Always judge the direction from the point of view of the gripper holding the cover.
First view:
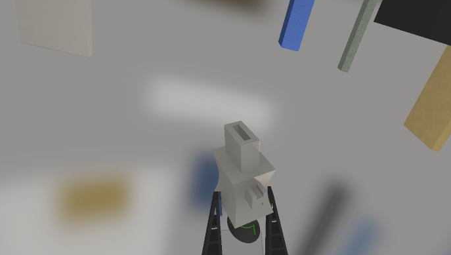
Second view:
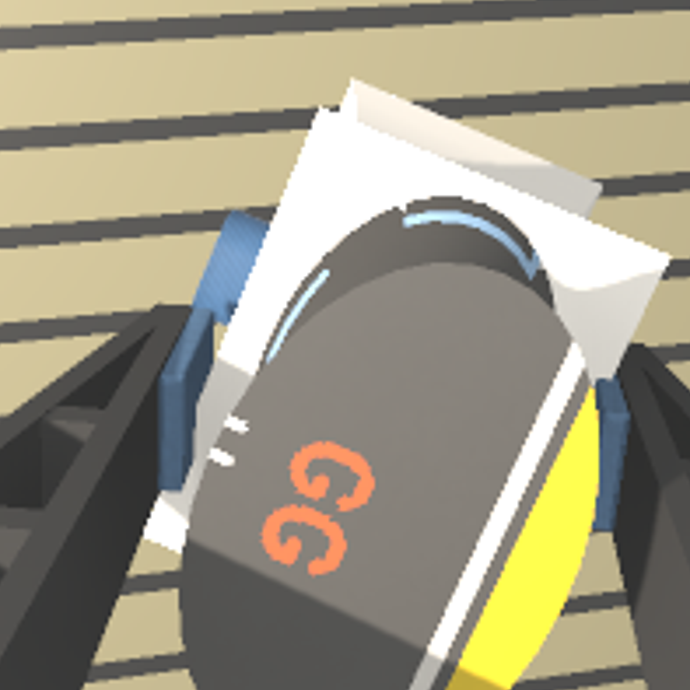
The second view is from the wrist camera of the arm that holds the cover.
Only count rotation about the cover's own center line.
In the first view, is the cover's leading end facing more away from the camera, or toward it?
Toward
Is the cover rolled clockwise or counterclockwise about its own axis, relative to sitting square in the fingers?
Clockwise
